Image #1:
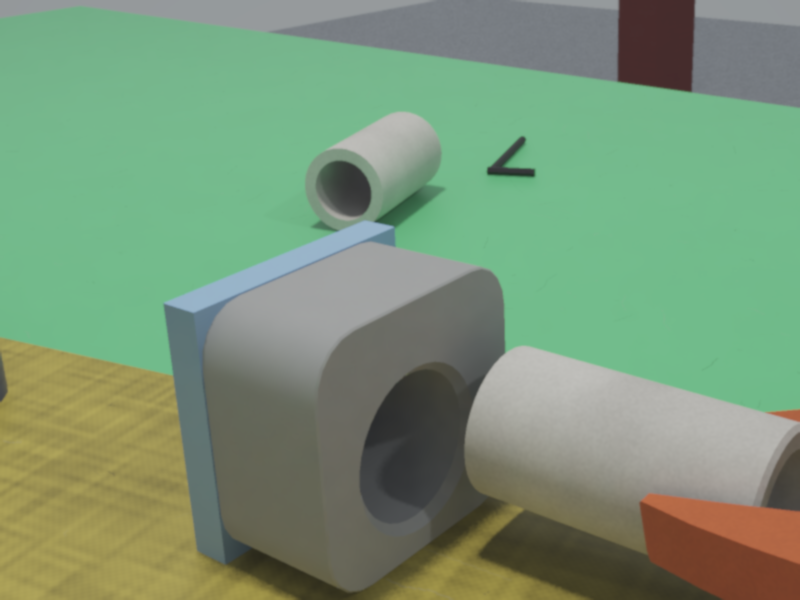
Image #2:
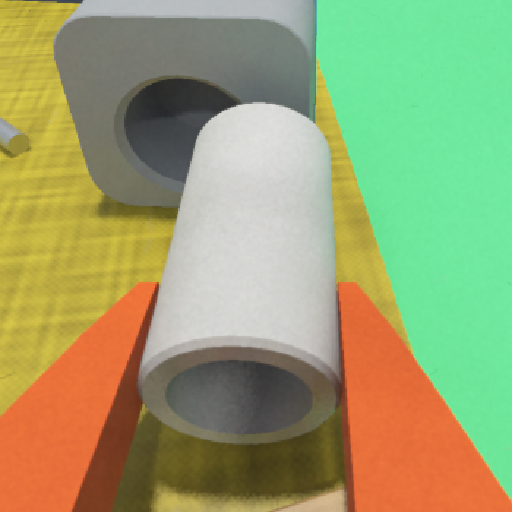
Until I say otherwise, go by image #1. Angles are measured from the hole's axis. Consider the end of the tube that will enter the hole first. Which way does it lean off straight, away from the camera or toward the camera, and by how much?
Toward the camera, 2.9°
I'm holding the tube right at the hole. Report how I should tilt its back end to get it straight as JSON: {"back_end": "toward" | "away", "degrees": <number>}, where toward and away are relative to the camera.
{"back_end": "toward", "degrees": 2.9}
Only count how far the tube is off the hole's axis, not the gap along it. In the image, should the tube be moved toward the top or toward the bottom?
Bottom
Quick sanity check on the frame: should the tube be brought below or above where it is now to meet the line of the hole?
Below
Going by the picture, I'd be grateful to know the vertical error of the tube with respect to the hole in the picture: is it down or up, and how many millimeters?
Up, 11 mm
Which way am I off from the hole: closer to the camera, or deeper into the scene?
Deeper into the scene.
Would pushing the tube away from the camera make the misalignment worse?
Yes
